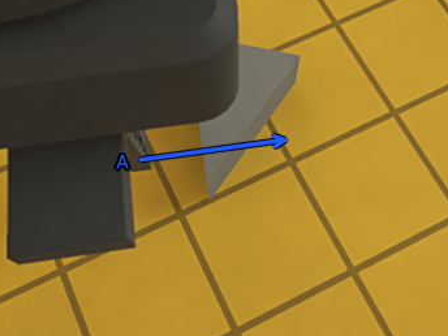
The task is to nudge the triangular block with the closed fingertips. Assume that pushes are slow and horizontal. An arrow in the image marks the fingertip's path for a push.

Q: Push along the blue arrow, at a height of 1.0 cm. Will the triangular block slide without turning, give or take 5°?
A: No

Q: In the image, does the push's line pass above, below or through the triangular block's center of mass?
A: Below it

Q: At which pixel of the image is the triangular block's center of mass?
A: [232, 100]

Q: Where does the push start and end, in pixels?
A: From [141, 159] to [284, 139]
